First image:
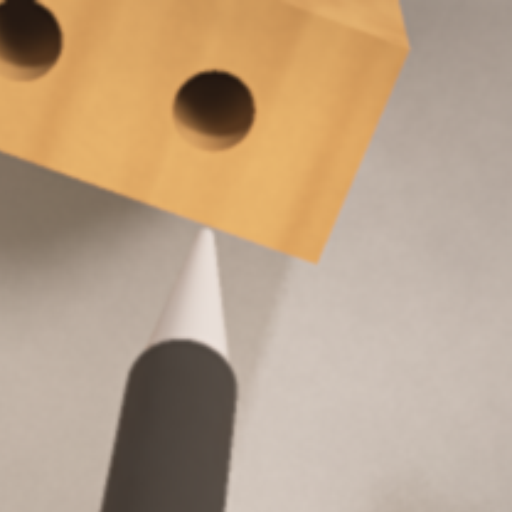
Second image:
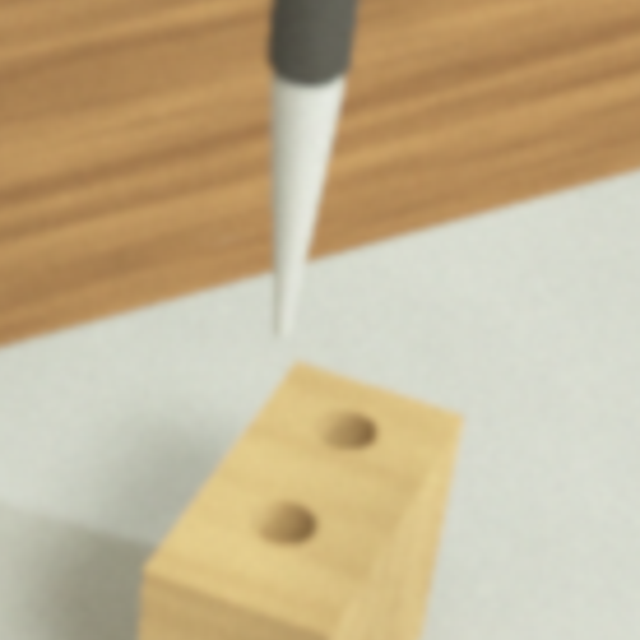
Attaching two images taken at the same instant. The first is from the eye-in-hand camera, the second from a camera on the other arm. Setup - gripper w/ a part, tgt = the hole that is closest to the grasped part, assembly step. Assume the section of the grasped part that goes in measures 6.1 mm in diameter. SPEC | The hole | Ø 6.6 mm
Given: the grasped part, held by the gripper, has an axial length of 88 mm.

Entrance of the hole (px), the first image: (213, 111)
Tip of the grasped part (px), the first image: (205, 236)
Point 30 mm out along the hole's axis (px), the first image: (212, 247)
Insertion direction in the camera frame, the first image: [0.05, -0.51, 0.86]
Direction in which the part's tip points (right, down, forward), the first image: [0.10, -0.52, 0.85]
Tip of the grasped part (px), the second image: (280, 334)
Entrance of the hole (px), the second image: (283, 522)
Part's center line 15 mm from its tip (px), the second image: (296, 185)
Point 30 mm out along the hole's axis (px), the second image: (316, 261)
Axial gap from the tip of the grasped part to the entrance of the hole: 21.6 mm
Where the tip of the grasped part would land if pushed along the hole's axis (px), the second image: (259, 516)
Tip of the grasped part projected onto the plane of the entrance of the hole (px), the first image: (206, 140)
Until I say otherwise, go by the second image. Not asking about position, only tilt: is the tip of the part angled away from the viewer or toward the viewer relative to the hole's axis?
Toward
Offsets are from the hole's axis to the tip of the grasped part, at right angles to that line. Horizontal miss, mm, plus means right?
-2.4 mm
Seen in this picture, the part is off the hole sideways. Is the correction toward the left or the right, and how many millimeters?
Toward the right, 2.4 mm
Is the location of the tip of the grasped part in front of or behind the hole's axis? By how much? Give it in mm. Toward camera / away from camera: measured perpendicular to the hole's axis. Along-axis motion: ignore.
Behind, 0.4 mm
